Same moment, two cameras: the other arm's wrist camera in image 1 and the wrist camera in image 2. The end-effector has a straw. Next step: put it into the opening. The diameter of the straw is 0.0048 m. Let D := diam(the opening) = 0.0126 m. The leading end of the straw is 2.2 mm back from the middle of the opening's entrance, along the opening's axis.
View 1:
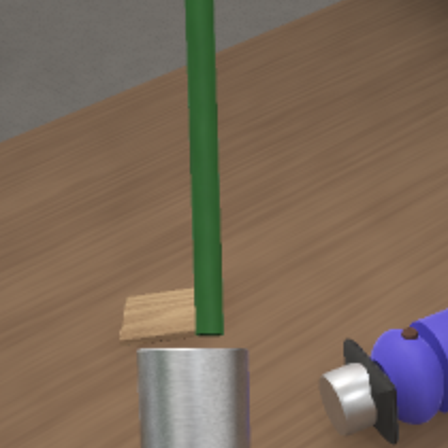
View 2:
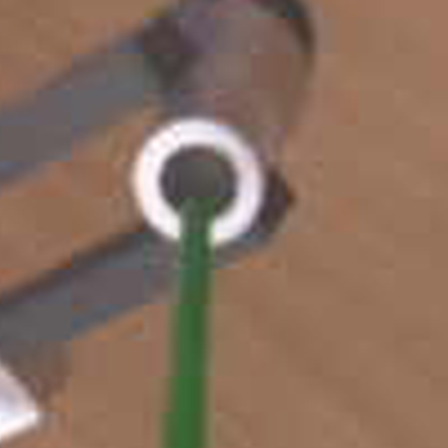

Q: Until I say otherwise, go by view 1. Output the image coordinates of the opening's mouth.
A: (192, 348)
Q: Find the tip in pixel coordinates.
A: (209, 334)
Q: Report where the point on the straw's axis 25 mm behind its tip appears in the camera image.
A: (205, 186)
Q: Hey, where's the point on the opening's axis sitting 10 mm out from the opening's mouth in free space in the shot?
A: (191, 289)
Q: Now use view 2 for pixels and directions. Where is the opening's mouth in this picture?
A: (198, 184)
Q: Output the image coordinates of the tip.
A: (196, 215)
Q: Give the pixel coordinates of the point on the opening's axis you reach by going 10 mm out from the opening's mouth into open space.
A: (192, 206)
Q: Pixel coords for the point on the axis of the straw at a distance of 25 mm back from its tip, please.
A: (193, 263)
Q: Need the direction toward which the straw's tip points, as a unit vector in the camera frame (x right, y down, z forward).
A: [-0.06, -0.46, 0.88]
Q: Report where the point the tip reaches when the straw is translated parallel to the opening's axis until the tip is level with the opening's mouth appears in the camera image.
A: (197, 210)
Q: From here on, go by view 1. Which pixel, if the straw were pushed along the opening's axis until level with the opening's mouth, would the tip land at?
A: (210, 348)
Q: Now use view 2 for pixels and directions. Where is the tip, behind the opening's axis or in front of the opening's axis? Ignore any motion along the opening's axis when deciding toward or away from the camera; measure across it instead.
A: behind
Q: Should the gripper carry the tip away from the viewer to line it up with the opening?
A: no
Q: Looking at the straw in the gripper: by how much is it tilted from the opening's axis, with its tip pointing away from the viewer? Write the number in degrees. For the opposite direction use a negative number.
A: 5
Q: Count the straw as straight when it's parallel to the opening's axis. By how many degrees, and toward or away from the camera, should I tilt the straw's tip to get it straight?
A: 5 degrees, toward the camera.
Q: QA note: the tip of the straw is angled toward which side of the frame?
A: Left
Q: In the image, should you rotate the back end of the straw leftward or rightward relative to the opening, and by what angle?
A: Leftward, 3°
